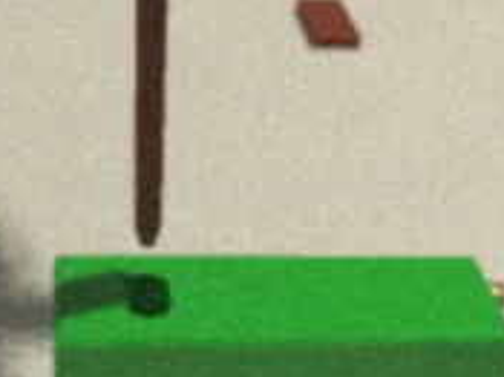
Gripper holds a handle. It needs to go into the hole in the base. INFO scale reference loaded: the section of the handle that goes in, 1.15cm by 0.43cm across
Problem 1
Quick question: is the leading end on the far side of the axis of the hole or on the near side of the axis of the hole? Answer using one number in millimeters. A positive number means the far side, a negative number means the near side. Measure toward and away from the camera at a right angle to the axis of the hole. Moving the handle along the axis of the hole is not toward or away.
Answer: 4.6
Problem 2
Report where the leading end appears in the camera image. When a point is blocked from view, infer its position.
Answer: [147, 237]
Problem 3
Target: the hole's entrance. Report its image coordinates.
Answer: [147, 294]
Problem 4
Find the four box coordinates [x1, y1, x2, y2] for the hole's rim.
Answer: [124, 273, 172, 317]
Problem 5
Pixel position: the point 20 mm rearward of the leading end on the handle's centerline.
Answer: [149, 115]
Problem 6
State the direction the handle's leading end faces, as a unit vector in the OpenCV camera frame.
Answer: [-0.07, 0.84, 0.54]
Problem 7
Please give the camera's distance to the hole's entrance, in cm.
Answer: 20.7 cm
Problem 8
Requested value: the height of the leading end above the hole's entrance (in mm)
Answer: 7.5
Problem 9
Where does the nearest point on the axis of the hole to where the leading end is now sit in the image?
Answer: [148, 251]
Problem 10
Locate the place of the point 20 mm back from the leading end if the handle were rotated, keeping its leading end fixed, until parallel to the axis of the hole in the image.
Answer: [149, 115]
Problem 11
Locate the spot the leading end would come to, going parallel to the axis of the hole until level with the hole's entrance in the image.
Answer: [146, 280]
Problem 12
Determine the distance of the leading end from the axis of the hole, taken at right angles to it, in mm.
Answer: 4.7
